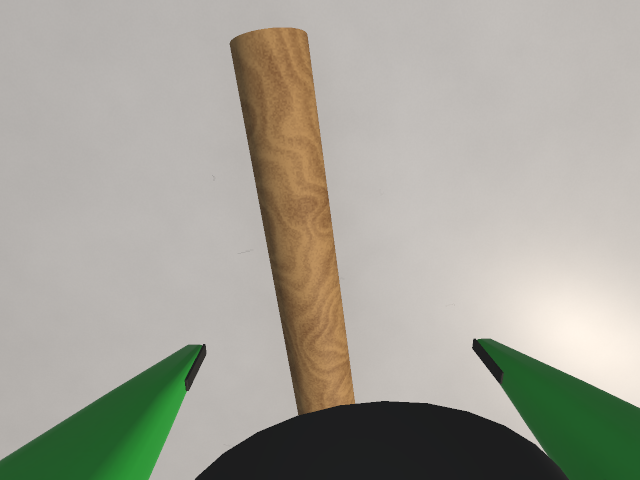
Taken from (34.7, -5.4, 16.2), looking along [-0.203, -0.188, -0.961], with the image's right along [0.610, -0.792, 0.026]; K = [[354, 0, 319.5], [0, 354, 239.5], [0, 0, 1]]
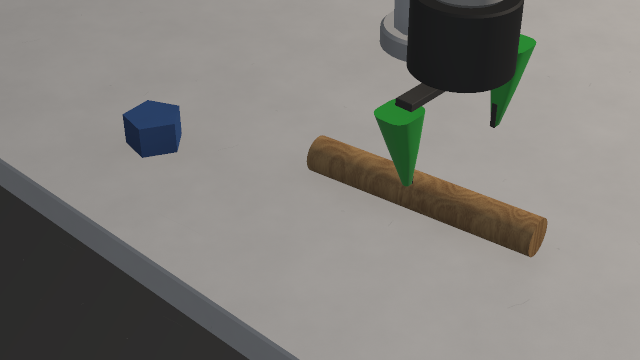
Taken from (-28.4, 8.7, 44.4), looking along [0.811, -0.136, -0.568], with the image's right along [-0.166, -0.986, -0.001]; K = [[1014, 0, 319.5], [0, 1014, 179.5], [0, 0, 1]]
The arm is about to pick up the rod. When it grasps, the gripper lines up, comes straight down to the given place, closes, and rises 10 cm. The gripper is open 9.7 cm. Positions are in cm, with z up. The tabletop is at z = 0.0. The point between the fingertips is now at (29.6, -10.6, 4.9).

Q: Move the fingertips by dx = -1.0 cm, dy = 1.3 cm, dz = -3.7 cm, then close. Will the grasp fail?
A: No.

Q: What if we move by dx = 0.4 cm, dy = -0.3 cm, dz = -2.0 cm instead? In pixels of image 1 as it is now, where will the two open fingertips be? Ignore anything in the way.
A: (232, 318) and (464, 313)

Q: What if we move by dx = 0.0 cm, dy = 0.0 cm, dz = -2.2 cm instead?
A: (220, 319) and (450, 315)

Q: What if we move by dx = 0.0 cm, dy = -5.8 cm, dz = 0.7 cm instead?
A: (333, 441) and (589, 434)

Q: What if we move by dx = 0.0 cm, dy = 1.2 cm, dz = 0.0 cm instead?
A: (176, 330) and (448, 325)
